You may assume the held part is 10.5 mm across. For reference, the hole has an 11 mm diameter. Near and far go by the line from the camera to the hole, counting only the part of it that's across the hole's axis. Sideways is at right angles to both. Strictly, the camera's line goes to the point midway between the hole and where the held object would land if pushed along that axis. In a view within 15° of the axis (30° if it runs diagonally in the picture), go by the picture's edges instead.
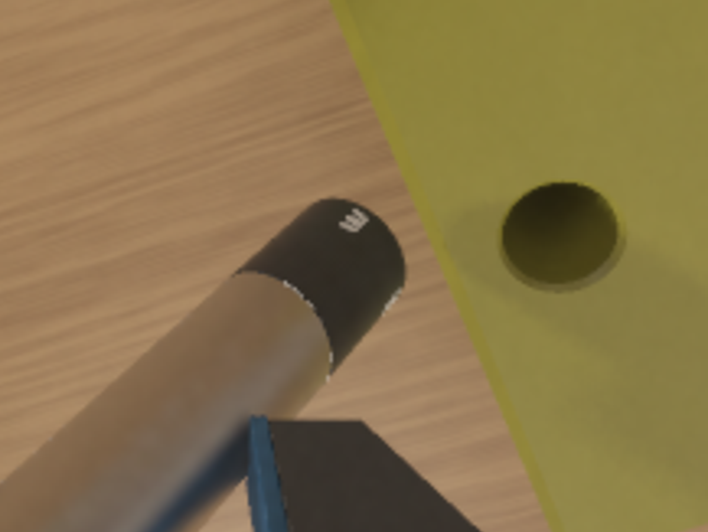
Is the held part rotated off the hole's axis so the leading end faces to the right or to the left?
Right
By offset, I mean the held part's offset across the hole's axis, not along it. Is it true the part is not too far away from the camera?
Yes
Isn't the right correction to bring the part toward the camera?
No
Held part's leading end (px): (350, 252)
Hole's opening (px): (561, 236)
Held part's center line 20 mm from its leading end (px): (226, 379)
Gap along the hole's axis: 12.2 mm
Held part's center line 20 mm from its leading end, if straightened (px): (386, 401)
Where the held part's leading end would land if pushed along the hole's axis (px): (335, 187)
